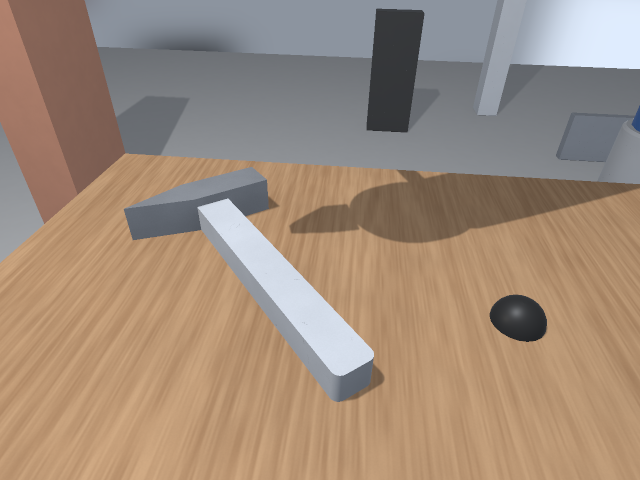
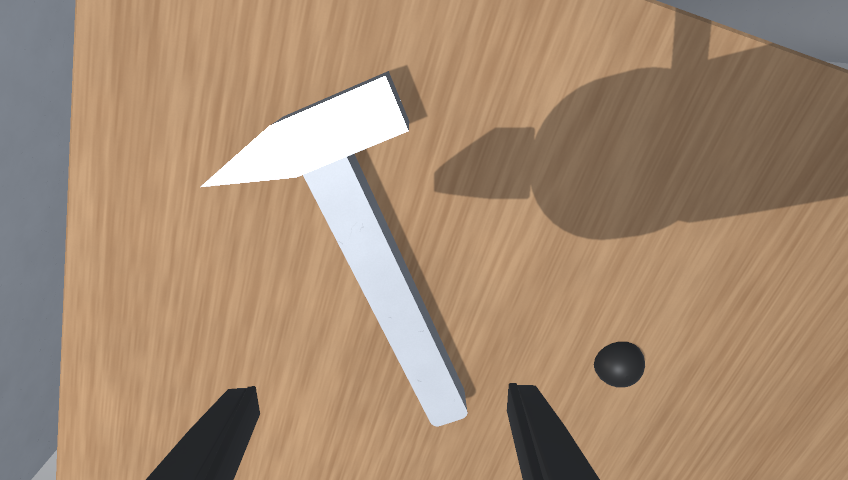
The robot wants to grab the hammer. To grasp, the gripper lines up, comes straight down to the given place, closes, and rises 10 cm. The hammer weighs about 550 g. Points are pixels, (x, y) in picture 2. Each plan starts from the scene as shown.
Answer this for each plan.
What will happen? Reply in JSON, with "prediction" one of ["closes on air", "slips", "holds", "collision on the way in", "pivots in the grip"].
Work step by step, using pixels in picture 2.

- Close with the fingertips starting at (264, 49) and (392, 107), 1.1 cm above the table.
Way in: a finger hits the hammer at (388, 120).
Answer: {"prediction": "collision on the way in"}

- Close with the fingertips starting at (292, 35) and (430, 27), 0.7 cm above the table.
Way in: clear.
Between the pads: nothing. They close 1.5 cm to the side of it.
Answer: {"prediction": "closes on air"}
